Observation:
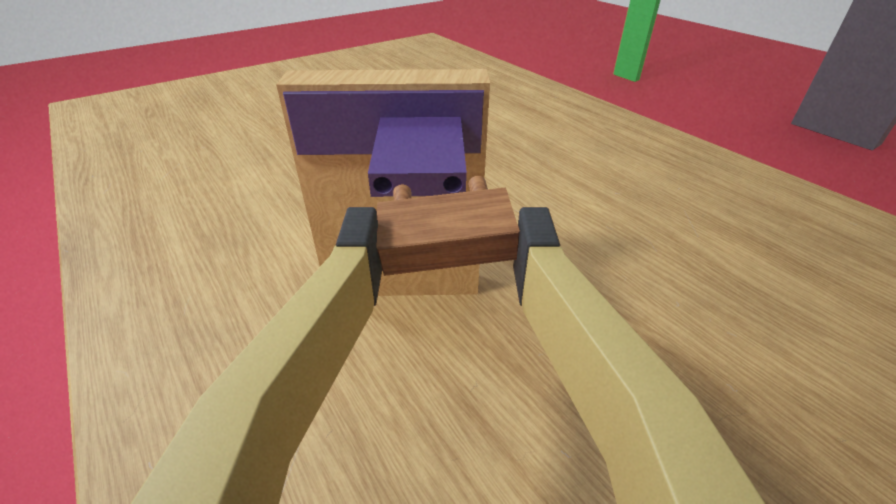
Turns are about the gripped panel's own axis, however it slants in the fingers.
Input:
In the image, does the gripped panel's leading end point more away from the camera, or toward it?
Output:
away
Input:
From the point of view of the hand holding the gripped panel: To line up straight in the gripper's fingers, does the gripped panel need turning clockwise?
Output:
yes
